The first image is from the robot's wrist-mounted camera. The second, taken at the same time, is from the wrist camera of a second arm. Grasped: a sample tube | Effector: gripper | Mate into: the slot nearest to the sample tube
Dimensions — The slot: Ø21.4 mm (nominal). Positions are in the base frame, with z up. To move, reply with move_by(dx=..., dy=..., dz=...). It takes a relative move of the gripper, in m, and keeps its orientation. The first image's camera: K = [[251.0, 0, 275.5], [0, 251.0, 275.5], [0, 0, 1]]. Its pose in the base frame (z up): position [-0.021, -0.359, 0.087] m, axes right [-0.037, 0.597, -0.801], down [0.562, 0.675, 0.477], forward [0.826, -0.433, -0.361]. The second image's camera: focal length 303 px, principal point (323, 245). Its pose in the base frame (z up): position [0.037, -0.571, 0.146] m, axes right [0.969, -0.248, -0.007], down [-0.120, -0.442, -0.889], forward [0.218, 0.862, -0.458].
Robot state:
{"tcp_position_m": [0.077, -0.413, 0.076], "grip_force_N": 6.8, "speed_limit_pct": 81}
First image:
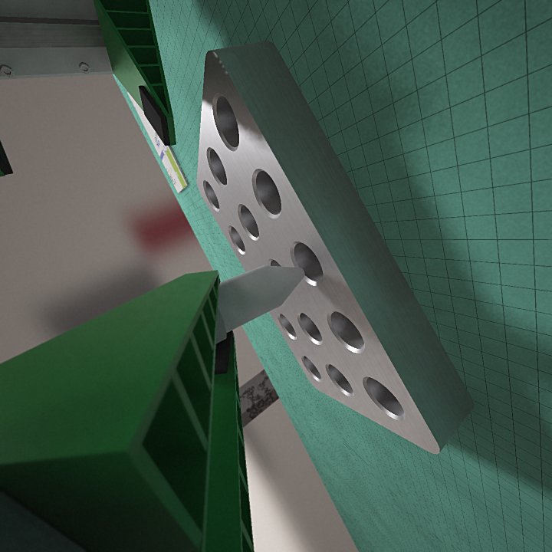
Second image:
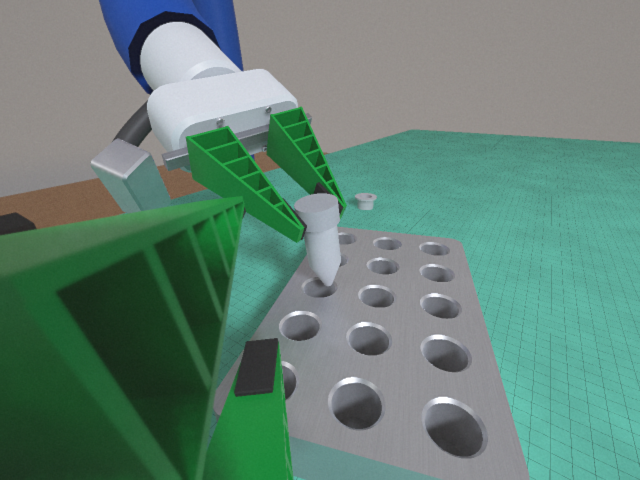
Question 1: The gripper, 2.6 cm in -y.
move_by(dx=0.000, dy=-0.026, dz=0.000)

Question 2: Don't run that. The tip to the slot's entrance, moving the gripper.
move_by(dx=-0.006, dy=0.000, dz=-0.001)
